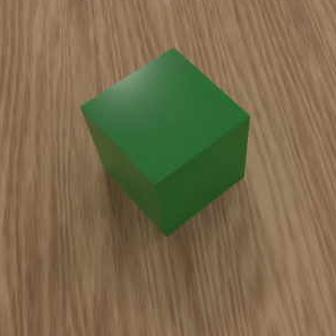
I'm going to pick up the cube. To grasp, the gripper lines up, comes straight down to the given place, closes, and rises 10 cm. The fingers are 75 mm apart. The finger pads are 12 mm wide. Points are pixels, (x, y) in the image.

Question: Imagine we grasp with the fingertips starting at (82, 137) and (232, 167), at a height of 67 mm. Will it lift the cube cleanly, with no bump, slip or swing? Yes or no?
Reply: No
